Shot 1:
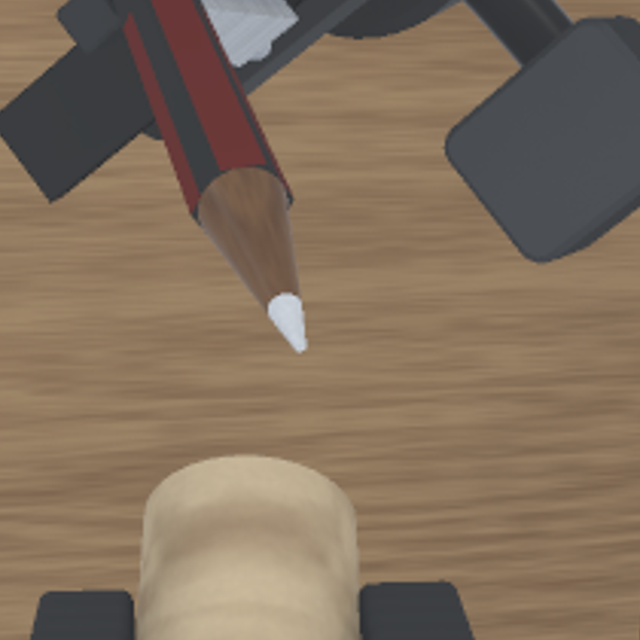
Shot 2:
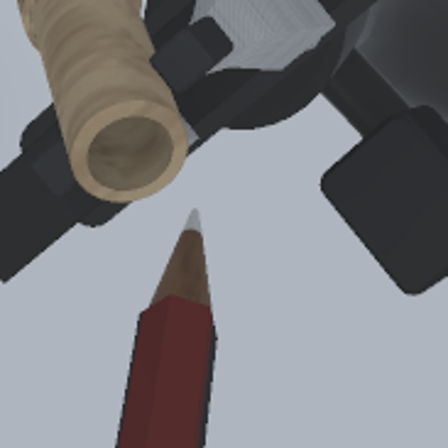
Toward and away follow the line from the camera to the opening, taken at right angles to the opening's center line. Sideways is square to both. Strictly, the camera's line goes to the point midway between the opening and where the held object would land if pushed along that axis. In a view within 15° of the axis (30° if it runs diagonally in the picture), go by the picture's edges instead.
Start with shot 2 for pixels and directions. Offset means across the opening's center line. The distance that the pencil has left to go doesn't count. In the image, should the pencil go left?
Yes

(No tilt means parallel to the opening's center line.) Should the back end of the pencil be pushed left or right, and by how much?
Right, 17°
